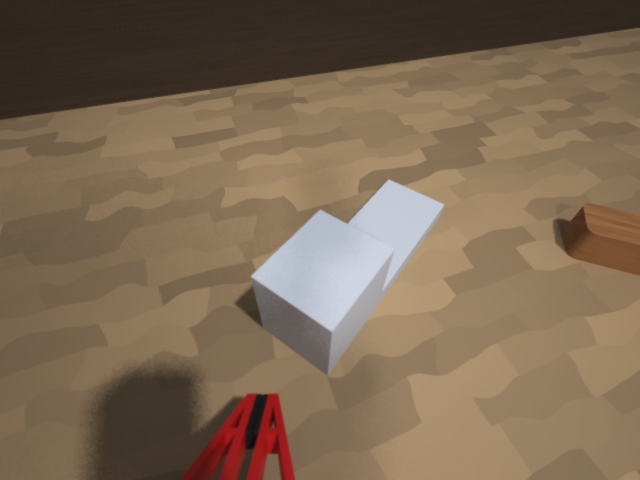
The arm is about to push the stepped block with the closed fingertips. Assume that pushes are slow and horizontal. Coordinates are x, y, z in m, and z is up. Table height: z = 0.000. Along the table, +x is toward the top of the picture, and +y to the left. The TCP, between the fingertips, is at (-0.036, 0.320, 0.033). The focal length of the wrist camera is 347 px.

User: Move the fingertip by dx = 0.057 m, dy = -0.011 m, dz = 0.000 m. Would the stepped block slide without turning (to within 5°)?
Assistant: No

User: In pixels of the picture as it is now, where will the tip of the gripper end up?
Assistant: (298, 275)

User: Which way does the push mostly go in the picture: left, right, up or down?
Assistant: up

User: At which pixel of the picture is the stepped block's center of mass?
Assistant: (345, 271)
